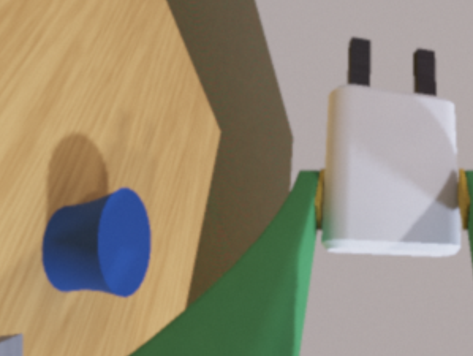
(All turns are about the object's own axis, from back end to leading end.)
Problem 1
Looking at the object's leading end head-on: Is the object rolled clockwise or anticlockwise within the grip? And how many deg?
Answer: Anticlockwise, 19.1 degrees
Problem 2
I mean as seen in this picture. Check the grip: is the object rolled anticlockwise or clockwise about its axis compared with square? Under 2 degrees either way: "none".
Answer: Clockwise
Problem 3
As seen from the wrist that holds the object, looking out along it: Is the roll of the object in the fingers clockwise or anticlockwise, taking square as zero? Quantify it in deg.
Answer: Clockwise, 19.1 degrees
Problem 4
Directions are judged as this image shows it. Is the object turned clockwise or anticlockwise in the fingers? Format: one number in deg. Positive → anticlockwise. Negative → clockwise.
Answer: -19.1
